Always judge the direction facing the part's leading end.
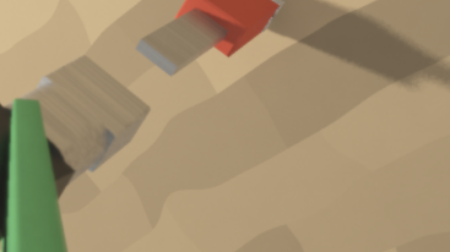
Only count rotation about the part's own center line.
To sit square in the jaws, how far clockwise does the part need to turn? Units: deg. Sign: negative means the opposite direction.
22

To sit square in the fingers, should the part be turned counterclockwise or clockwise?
clockwise
